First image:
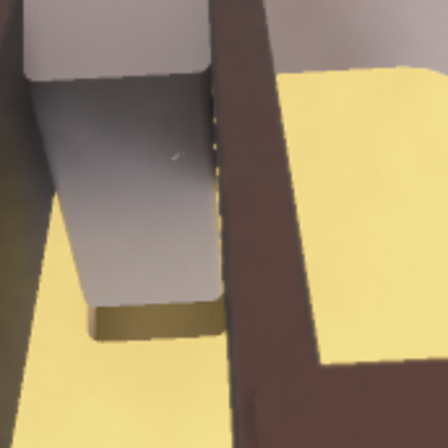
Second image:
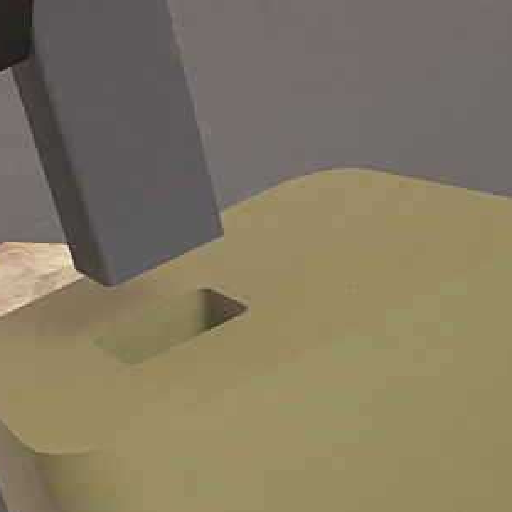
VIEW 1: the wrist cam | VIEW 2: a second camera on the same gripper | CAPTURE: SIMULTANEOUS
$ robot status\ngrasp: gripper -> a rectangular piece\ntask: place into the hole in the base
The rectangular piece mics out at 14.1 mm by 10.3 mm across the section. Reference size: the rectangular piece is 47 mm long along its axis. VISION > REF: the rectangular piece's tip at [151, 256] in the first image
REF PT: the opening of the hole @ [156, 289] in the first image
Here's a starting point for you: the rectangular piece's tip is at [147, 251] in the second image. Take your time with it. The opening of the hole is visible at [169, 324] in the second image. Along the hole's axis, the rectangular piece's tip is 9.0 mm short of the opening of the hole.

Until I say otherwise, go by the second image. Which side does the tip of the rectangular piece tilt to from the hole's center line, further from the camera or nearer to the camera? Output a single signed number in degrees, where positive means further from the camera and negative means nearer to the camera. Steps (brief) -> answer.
Tip at [147, 251]
20 mm back along its center line: [95, 67]
If it were straight, that would be at [94, 67]
The difference has a component of 0.1 px further from the camera
At about 1.9 px/mm, that's 0.1 / 1.9 = 0.1 mm
Its upper end leans asin(0.1 / 20) = 0° that way
Answer: 0
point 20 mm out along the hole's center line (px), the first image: [144, 212]
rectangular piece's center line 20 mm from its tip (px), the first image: [138, 171]
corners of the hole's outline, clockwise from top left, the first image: [86, 244], [224, 237], [229, 335], [87, 343]
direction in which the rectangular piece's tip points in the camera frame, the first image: [0.03, 0.44, 0.90]
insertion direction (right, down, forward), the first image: [0.04, 0.44, 0.90]
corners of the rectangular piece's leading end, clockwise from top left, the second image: [72, 268], [182, 217], [228, 233], [109, 289]
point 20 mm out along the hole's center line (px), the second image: [120, 154]
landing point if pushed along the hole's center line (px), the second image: [168, 324]
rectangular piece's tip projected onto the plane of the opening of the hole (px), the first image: [156, 289]
